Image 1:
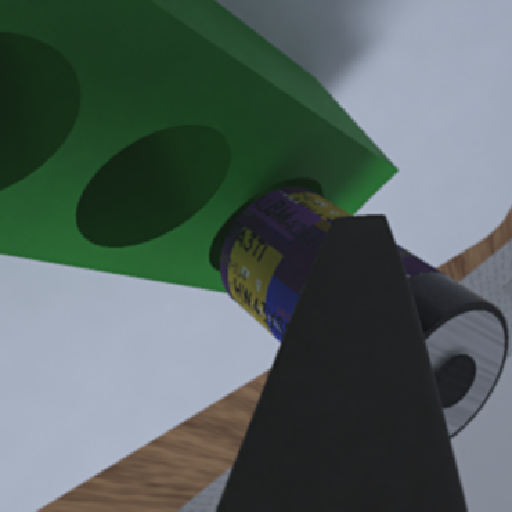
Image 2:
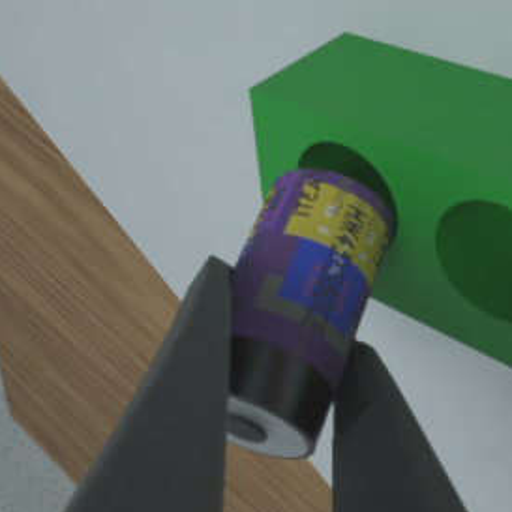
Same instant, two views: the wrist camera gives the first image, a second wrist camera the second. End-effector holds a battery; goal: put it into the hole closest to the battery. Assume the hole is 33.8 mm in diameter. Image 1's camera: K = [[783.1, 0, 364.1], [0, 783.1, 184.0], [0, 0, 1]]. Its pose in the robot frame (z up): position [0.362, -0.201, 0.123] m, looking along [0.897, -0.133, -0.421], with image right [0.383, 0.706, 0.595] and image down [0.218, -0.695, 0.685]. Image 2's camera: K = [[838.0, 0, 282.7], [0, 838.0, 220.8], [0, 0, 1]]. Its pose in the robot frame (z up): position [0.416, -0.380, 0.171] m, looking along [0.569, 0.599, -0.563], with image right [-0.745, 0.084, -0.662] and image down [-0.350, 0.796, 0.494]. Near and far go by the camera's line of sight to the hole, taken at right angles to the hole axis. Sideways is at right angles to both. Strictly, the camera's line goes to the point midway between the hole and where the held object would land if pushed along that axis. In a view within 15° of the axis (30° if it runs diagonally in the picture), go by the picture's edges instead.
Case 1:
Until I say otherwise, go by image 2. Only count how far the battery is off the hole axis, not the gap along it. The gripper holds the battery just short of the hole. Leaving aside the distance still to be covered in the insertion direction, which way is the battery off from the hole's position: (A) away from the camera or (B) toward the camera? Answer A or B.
B

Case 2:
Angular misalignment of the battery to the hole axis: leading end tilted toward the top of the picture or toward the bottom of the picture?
Up
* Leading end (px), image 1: (278,248)
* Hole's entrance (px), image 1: (268,226)
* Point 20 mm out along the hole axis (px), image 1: (313,285)
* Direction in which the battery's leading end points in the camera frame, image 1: [-0.62, -0.36, 0.70]
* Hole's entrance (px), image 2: (345,199)
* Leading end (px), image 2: (331,209)
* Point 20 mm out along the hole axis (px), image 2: (295,237)
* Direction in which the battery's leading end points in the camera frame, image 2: [0.35, -0.78, 0.52]
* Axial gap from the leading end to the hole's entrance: 6.8 mm
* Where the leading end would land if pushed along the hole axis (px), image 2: (348,197)
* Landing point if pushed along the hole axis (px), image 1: (263,228)

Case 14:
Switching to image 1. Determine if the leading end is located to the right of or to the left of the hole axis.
Left

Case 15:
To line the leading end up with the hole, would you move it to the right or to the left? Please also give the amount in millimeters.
Right, 1.2 mm

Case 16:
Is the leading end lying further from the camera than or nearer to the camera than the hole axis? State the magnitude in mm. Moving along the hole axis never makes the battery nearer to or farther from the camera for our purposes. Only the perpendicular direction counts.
Nearer, 0.5 mm
